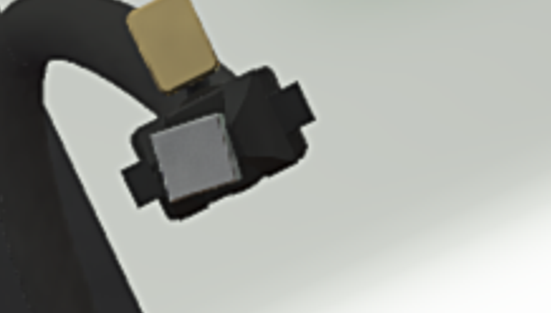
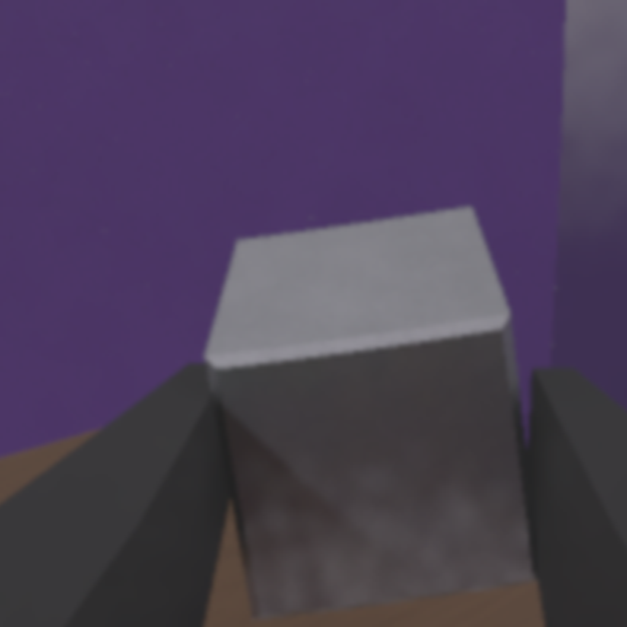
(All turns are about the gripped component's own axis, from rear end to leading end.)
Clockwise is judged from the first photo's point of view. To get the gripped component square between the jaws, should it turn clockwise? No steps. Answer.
No
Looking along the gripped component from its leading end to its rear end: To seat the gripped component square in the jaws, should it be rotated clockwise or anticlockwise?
Anticlockwise
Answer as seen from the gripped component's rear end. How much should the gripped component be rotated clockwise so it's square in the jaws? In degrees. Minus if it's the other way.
+9
